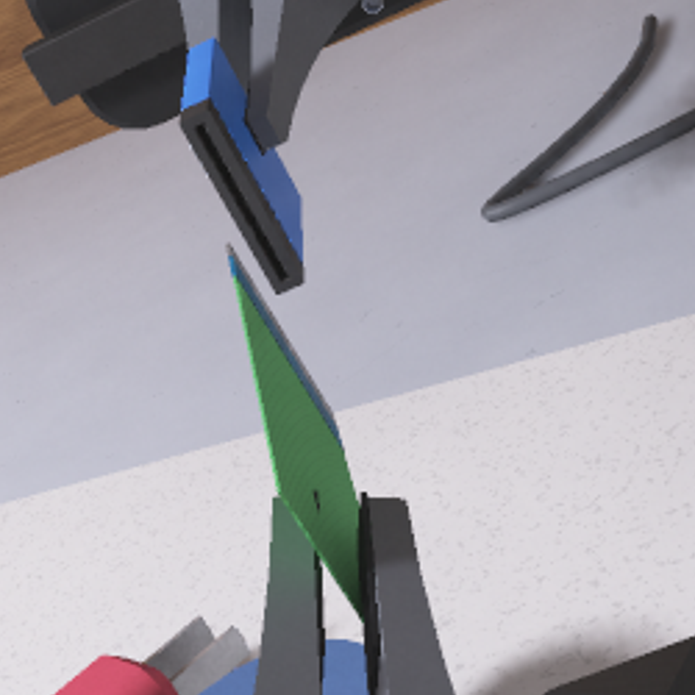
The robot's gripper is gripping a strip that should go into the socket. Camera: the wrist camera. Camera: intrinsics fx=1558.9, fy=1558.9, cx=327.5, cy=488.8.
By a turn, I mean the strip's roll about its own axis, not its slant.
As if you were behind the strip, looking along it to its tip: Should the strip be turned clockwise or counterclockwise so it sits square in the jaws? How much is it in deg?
30 degrees clockwise
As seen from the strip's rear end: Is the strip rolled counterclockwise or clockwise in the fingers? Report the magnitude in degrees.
30 degrees counterclockwise
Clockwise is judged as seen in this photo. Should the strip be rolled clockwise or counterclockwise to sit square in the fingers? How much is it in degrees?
30 degrees clockwise
